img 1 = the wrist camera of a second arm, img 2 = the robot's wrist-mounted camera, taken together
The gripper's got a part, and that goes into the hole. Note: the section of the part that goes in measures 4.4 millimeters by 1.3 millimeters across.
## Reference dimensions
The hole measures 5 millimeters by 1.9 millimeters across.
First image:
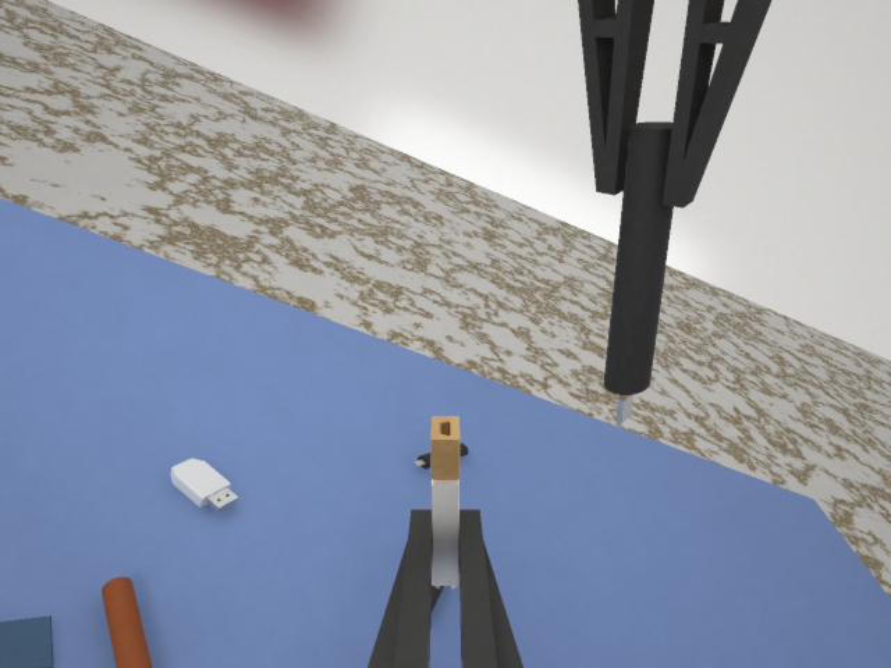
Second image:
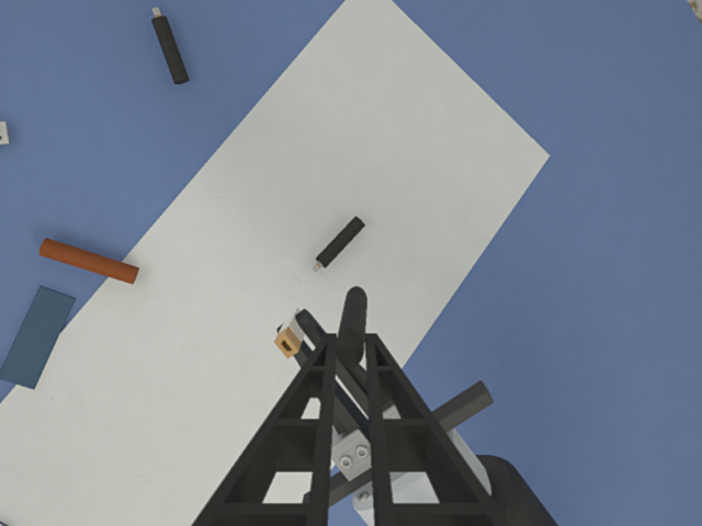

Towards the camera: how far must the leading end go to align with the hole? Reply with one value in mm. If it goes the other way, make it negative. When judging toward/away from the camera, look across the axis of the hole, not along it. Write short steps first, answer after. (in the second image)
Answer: The second image: leading end at (357, 295), hole at (286, 346)
The first image: leading end at (622, 418), hole at (445, 427)
Let g be the gap along the axis, d the offset away from the second image's camera, and s the offset to the right in the second image
s ≈ 18.6 mm
In the second image it looks -26.3 mm out along the axis: 0.38 g + 0.92 d - 0.11 s = -26.3
In the first image it looks 1.7 mm out along the axis: 0.86 g - 0.3 d - 0.42 s = 1.7
Solving: g = 1.6 mm, d = -27.0 mm
Answer: -27.0
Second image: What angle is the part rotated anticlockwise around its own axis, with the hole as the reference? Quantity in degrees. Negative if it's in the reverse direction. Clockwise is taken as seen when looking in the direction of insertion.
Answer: -37
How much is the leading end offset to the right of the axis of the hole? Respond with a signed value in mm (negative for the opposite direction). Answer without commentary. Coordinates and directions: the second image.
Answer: +18.6
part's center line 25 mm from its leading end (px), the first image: (637, 292)
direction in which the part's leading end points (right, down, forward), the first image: [0.00, 0.92, 0.40]
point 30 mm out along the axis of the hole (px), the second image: (270, 380)
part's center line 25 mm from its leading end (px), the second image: (354, 316)
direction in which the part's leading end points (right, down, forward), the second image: [0.05, -0.20, 0.98]
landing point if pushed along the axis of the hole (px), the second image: (357, 294)
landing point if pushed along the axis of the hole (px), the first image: (621, 426)
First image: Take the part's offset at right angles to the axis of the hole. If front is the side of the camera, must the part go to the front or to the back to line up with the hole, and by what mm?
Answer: To the front, 5.3 mm.
